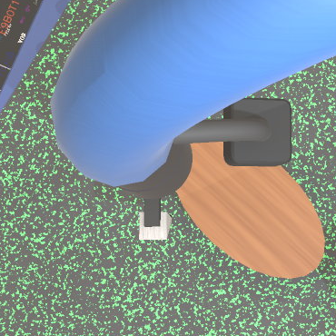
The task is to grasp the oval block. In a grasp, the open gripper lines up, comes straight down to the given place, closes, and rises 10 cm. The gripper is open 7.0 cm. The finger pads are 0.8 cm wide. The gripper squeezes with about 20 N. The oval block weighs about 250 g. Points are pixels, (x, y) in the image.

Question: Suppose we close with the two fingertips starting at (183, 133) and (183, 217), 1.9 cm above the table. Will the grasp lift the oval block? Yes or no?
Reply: No
